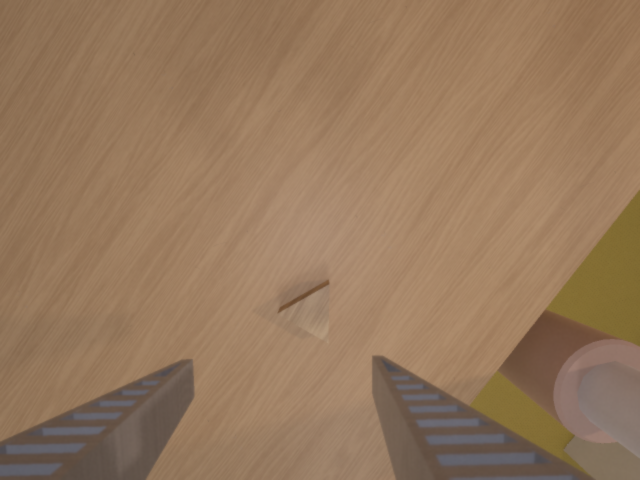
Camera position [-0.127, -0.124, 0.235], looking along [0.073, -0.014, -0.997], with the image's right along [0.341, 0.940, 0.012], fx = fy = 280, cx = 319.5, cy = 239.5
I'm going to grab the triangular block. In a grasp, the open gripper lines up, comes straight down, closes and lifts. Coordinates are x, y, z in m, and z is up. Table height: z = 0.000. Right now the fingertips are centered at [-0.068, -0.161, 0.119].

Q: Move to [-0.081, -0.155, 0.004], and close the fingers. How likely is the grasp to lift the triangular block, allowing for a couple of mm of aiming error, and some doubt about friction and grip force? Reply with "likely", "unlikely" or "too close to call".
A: too close to call
